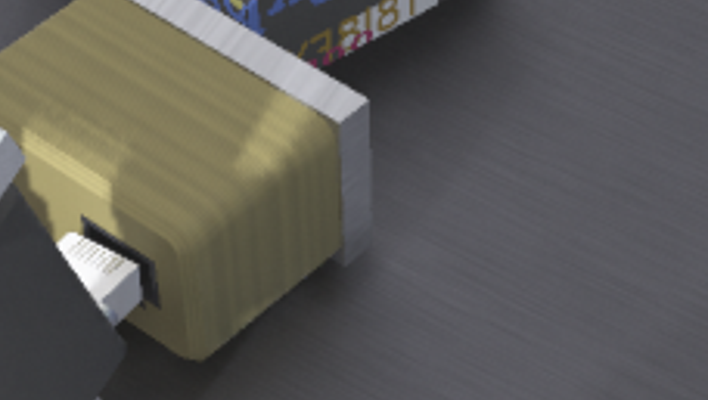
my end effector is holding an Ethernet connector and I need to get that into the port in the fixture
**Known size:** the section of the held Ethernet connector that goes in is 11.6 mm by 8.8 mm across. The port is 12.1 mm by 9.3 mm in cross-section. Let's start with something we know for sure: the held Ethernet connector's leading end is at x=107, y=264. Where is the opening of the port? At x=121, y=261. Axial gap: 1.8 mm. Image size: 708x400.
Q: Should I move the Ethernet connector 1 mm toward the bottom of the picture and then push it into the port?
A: Not yet. Swing the Ethernet connector's back end 4° toward the top of the picture and 6° further from the camera, pivoting on its tip. Then make that move, and push it straight in.
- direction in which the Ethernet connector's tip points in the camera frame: [0.56, -0.65, 0.51]
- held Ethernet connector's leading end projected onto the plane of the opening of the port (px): x=117, y=257
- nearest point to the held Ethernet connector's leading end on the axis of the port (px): x=111, y=269
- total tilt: 7°
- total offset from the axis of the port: 1 mm
